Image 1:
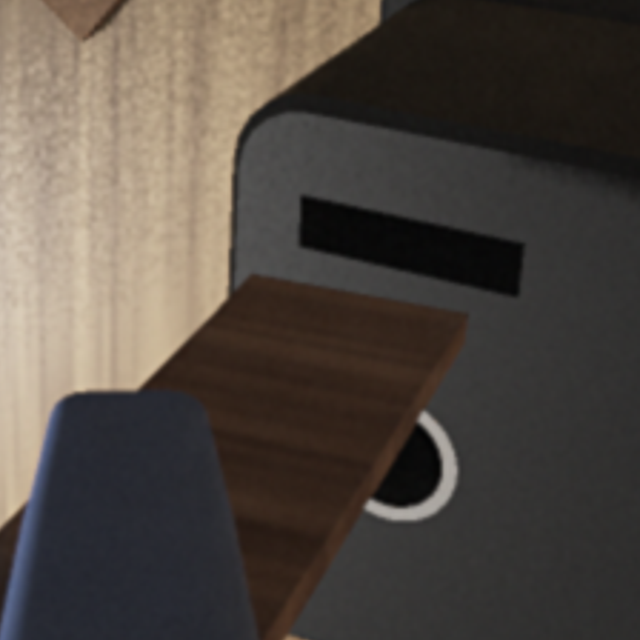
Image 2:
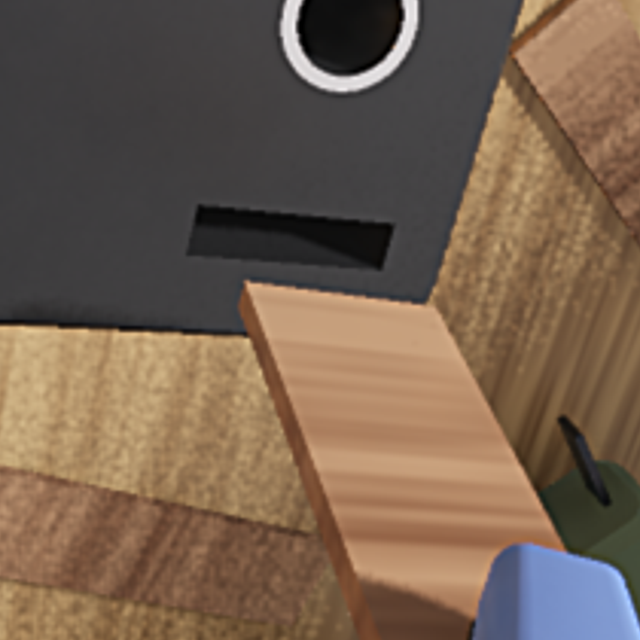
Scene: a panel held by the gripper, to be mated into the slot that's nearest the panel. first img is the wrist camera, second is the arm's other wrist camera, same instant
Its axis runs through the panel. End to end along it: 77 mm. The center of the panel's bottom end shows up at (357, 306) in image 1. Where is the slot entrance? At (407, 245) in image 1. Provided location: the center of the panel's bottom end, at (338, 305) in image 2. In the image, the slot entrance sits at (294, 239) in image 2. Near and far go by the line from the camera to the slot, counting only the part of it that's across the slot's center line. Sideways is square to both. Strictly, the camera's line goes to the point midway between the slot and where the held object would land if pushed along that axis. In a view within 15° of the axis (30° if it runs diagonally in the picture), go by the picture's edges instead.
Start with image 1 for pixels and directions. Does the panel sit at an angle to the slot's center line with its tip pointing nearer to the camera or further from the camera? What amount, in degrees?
further, 8 deg
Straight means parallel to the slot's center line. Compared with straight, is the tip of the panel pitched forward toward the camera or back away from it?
The tip is pitched back away from the camera.
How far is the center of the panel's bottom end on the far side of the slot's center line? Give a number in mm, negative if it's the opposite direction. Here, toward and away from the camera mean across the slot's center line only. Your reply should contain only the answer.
-0.6
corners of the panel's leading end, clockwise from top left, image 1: (252, 272), (469, 312), (465, 342), (250, 301)
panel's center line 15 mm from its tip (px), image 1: (297, 382)
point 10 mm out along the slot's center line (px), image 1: (358, 293)
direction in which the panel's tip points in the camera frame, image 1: [0.37, -0.32, 0.87]
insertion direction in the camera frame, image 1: [0.49, -0.38, 0.79]
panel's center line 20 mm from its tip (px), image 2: (406, 455)
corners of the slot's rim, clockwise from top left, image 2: (197, 204), (395, 223), (382, 270), (185, 255)
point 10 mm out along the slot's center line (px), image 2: (338, 293)
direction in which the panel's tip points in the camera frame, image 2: [-0.33, -0.61, 0.73]
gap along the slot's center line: 12.2 mm
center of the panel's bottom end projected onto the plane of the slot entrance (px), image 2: (284, 238)
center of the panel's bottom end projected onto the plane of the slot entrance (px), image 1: (417, 246)
